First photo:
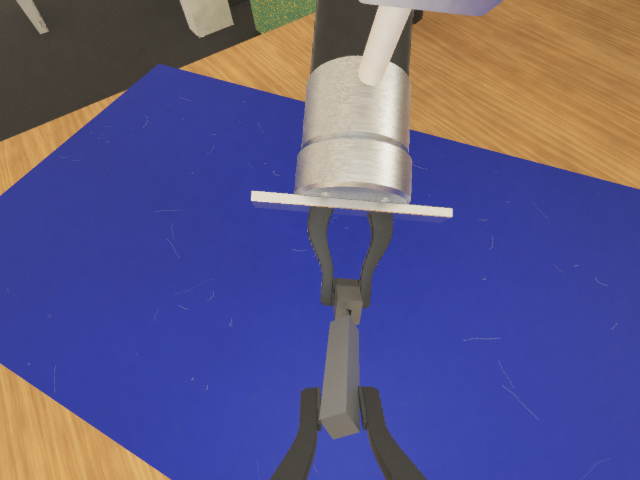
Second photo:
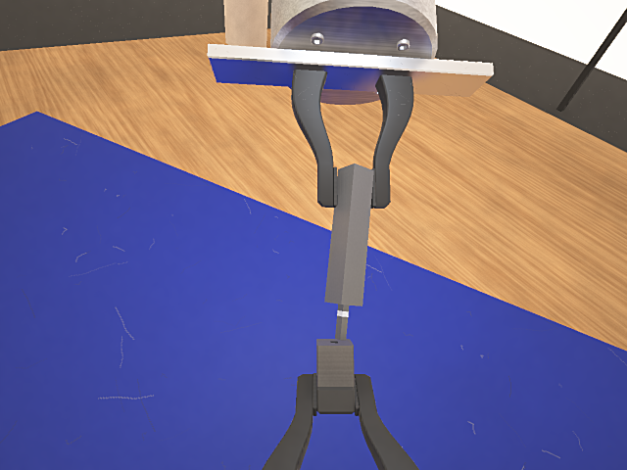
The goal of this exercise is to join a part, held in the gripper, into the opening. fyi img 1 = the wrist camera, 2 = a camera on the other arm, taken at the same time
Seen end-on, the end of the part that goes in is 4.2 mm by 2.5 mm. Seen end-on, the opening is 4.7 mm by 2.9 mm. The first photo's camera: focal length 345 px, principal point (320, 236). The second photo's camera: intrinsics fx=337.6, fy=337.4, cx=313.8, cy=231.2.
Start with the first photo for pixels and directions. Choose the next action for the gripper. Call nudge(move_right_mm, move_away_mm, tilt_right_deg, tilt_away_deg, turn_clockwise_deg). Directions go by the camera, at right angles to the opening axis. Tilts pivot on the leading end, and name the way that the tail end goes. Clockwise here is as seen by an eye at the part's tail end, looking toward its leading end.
nudge(1.5, 2.7, 6, 1, 34)
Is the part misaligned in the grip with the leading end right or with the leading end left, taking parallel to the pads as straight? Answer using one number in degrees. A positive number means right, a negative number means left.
6
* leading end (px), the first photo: (345, 310)
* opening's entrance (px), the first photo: (348, 312)
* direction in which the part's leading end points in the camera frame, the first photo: [0.09, -0.39, 0.91]
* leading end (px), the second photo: (340, 339)
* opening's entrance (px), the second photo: (334, 342)
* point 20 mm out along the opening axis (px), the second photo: (333, 290)
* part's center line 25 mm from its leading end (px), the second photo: (346, 274)
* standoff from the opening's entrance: 1.4 mm
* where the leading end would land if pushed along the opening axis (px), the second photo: (340, 343)
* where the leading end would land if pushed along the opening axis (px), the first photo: (345, 308)
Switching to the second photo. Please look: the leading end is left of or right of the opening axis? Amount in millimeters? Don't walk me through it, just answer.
right, 2.3 mm
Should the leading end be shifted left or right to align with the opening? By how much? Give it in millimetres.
left, 2.3 mm
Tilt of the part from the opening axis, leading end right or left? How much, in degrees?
left, 6°
